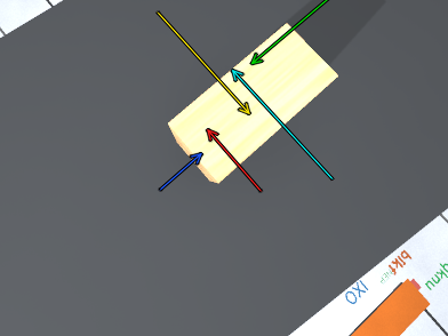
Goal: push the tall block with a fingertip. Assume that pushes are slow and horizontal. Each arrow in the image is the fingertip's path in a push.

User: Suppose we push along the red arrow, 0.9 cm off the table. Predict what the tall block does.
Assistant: It slides, and turns clockwise by about 25° (seen from above).
